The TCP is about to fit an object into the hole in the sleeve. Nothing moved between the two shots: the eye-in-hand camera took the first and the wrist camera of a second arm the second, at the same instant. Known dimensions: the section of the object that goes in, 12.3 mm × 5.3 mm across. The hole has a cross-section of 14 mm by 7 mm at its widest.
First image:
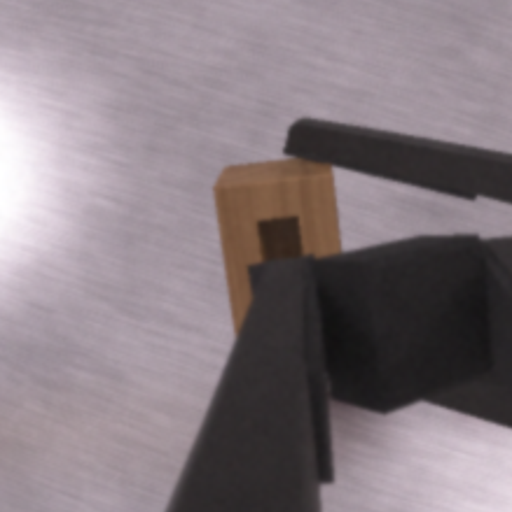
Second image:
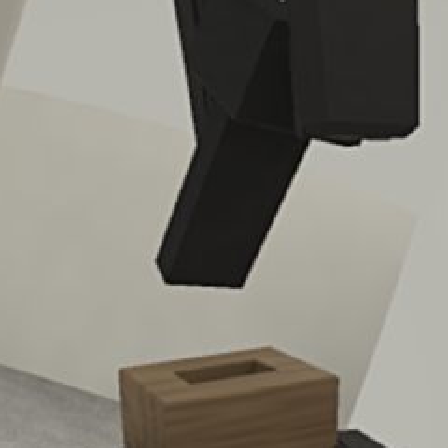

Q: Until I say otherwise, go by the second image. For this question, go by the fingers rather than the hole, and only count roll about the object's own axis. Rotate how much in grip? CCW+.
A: -3°
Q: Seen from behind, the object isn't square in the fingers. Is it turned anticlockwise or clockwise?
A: anticlockwise
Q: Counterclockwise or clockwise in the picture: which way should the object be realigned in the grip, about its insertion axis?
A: clockwise
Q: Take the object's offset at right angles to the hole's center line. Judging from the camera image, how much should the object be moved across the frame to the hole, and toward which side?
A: 3 mm toward the right
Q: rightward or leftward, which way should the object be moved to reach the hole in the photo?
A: rightward
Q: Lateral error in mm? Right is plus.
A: -3 mm
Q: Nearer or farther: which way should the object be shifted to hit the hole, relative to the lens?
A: Nearer
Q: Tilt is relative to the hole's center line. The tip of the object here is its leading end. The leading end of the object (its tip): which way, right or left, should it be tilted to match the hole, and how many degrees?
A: Right, 21°
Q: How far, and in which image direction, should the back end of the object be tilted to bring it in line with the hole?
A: 21° to the left
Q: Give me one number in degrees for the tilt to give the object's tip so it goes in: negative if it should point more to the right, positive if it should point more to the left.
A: -21°
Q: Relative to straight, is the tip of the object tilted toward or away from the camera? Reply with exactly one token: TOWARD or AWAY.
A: AWAY
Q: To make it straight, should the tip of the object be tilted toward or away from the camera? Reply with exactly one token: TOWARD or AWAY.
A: TOWARD
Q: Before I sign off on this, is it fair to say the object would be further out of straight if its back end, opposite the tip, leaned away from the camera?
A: No
